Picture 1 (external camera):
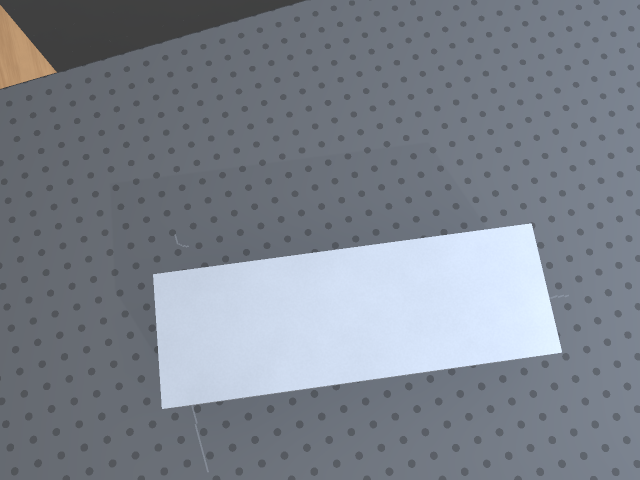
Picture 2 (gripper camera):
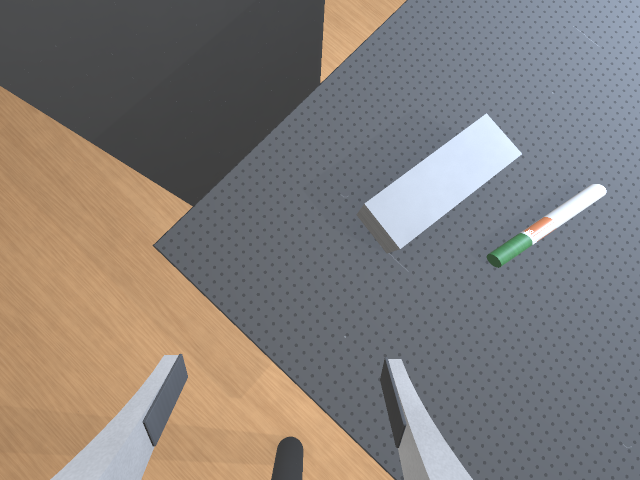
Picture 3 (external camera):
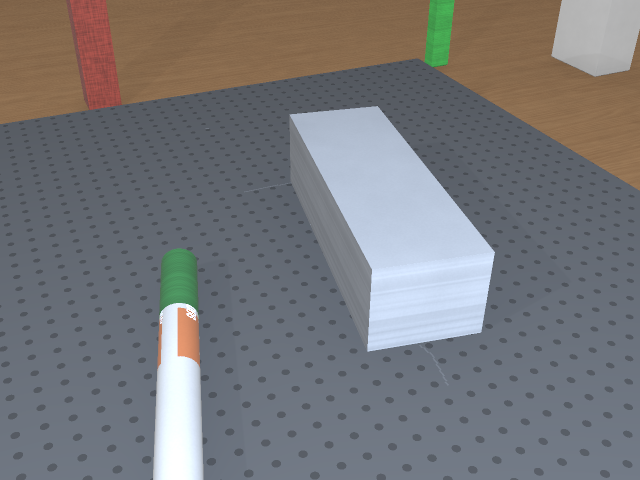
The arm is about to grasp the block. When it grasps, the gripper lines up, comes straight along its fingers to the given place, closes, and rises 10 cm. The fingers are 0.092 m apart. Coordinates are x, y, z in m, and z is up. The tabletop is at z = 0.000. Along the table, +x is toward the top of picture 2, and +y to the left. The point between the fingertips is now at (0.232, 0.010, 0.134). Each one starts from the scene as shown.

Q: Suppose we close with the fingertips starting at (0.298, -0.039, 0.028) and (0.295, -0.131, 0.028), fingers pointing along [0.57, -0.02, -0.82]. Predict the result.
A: It slips out as the fingers close.

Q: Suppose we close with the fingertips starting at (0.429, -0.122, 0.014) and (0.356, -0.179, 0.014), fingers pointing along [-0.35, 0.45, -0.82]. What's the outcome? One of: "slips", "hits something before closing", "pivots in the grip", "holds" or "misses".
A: holds

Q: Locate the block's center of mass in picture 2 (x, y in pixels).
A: (434, 185)

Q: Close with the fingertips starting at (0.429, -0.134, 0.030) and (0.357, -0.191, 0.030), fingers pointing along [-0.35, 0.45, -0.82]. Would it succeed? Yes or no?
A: Yes

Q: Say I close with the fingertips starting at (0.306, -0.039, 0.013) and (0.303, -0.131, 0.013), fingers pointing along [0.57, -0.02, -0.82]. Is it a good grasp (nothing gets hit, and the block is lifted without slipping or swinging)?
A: No.

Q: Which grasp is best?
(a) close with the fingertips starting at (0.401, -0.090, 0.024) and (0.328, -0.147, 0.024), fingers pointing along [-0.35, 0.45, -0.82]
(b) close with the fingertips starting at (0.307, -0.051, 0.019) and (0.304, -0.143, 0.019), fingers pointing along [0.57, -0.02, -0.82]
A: (a)

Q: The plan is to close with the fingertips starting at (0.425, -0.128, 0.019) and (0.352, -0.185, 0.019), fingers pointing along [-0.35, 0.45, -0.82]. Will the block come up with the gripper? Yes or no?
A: Yes

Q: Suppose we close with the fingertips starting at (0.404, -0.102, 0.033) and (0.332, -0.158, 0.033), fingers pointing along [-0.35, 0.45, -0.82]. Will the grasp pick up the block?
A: Yes

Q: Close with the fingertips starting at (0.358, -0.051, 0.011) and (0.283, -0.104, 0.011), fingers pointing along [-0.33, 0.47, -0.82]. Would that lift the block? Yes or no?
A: Yes

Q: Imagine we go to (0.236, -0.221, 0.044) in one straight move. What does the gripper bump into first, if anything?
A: Nothing
